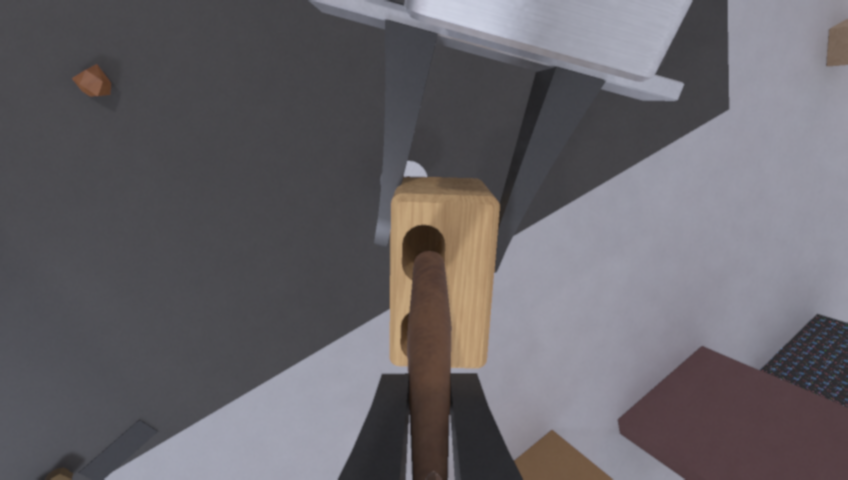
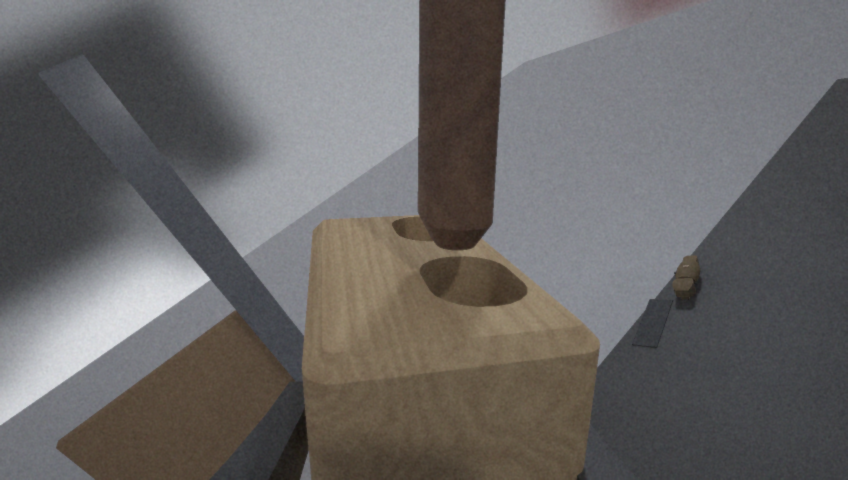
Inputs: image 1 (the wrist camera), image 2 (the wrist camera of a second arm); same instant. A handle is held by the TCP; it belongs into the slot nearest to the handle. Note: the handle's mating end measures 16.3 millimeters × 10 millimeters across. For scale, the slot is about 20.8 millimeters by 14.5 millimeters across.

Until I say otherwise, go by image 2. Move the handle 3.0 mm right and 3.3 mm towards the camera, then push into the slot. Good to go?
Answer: Yes. It's already straight, so go ahead.
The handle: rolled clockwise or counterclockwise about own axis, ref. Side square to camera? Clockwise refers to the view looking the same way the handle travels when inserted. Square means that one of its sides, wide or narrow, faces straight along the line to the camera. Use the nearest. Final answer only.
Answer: Counterclockwise
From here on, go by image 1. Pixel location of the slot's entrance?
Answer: (423,254)
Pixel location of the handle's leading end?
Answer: (428,271)
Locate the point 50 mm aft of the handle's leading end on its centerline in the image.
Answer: (429,350)
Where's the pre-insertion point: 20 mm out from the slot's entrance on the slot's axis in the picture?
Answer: (423,276)
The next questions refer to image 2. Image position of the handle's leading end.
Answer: (452,241)
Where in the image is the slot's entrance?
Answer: (470,277)
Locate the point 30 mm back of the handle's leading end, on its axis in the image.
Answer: (459,34)
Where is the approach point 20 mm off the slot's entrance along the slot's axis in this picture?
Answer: (475,145)
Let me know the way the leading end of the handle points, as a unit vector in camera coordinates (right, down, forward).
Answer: [-0.01, 0.96, 0.29]
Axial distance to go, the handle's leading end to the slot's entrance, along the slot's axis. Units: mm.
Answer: 4.8 mm
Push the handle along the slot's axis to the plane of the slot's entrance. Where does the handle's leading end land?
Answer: (451,269)
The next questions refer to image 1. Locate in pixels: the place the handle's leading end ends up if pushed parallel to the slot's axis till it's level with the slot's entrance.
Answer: (428,266)
